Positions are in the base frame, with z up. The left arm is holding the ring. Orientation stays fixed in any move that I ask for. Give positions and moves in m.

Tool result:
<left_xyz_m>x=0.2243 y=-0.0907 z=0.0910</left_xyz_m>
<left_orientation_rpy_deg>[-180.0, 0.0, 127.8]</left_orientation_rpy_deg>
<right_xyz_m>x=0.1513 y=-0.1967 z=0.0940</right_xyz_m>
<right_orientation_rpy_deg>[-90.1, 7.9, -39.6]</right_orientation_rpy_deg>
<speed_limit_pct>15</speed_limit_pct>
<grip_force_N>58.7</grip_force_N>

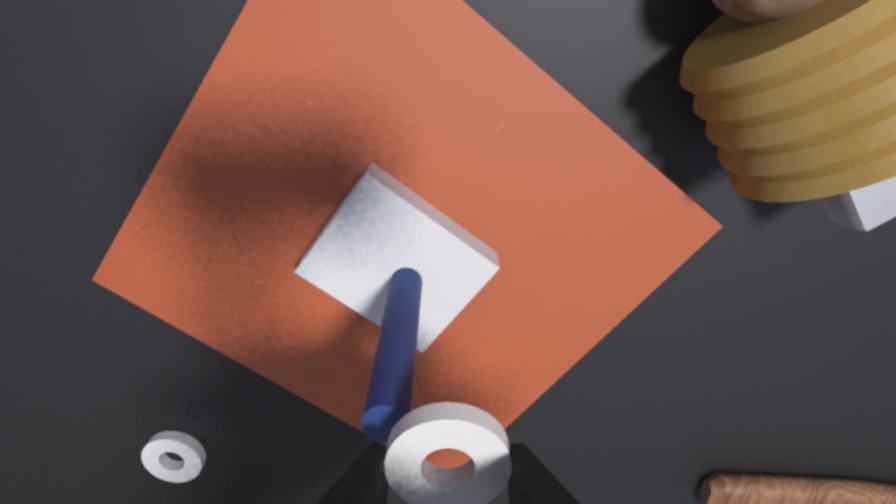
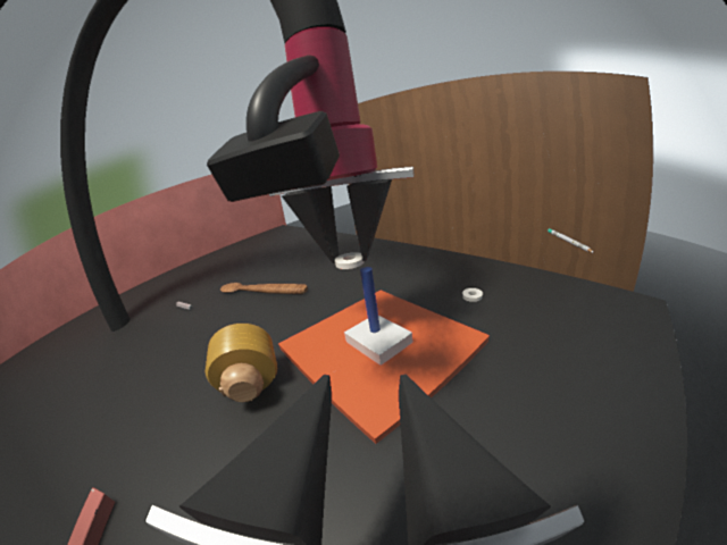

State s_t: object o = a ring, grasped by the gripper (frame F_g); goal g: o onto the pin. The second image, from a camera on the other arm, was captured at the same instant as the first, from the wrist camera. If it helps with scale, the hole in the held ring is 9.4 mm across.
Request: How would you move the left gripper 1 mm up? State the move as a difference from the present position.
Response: x=0.0000 y=0.0000 z=0.0010
